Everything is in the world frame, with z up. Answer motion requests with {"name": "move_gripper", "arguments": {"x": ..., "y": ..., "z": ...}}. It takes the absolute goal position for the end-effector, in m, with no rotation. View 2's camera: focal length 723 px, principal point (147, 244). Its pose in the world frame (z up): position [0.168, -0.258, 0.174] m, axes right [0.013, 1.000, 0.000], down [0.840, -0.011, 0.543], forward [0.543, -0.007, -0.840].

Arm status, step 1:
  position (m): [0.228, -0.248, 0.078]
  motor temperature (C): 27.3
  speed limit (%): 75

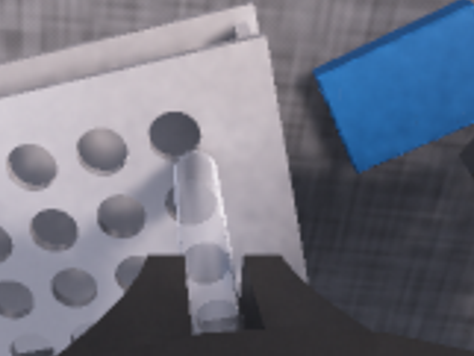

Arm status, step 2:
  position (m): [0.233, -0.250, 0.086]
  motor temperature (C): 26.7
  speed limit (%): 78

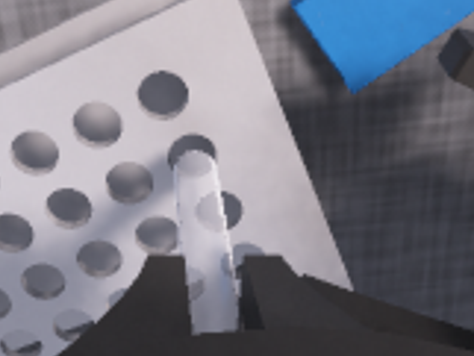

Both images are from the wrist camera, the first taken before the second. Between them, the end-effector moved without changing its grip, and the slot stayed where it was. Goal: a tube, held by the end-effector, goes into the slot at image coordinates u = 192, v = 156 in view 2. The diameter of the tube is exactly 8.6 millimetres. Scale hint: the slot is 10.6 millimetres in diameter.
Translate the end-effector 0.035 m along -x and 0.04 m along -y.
{"name": "move_gripper", "arguments": {"x": 0.198, "y": -0.290, "z": 0.086}}

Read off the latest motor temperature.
26.7 C

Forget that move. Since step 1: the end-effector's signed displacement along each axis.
[0.005, -0.002, 0.008]
